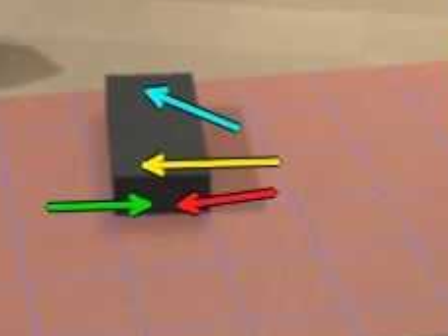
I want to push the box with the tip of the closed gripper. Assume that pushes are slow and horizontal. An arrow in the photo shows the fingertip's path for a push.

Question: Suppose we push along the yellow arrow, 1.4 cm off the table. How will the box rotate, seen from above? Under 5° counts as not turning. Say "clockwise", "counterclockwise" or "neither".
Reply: clockwise
